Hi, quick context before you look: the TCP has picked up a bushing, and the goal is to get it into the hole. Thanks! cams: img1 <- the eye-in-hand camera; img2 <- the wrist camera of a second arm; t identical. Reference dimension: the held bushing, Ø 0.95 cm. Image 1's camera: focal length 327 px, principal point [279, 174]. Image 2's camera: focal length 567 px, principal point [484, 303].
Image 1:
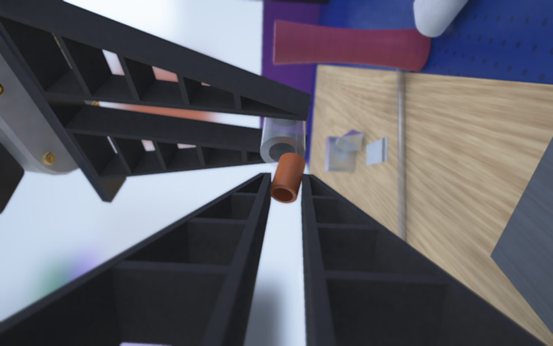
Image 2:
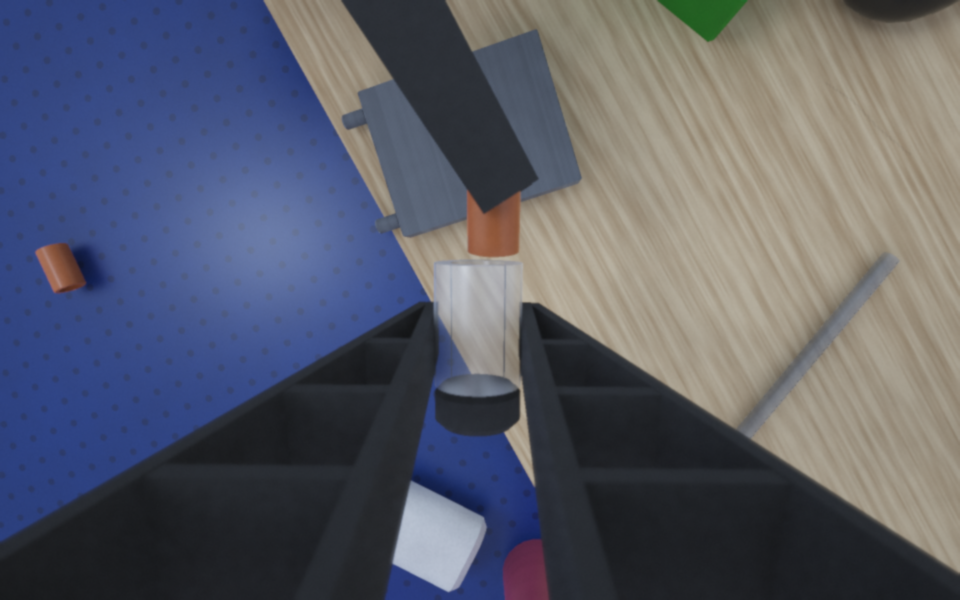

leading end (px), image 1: [292, 162]
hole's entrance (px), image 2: [478, 262]
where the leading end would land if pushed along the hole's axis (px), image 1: [292, 158]
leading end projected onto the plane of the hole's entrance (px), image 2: [493, 261]

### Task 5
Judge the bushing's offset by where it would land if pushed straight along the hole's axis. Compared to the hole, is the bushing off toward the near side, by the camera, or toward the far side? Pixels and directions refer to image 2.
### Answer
Toward the far side, 4 mm.

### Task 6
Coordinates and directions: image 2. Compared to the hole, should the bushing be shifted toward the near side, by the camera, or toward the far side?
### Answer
Toward the near side, 4 mm.
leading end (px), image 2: [493, 250]
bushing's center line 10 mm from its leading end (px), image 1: [286, 183]
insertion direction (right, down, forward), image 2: [-0.01, 0.99, 0.15]
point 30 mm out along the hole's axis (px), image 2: [479, 85]

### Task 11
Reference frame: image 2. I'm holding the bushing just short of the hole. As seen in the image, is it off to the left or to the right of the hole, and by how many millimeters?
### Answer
To the right, 3 mm

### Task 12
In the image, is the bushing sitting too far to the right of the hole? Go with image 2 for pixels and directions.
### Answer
Yes

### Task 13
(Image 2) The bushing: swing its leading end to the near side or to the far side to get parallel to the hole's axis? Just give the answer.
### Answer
near side
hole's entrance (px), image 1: [282, 153]
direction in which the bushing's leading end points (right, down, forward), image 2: [0.00, 0.95, 0.33]
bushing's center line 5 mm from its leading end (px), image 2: [493, 223]
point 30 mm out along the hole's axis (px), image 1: [277, 226]

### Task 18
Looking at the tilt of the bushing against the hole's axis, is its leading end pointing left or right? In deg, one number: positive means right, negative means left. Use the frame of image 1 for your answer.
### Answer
11

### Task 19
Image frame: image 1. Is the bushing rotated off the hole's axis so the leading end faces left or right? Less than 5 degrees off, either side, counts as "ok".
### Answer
right
